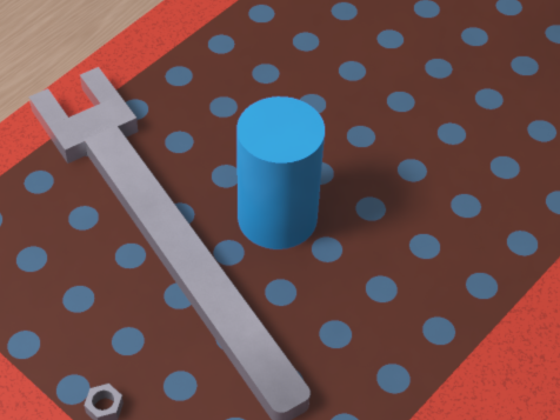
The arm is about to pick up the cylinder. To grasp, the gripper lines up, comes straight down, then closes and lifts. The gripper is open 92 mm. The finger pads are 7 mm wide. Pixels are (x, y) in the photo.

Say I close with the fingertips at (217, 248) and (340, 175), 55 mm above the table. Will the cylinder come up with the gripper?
No
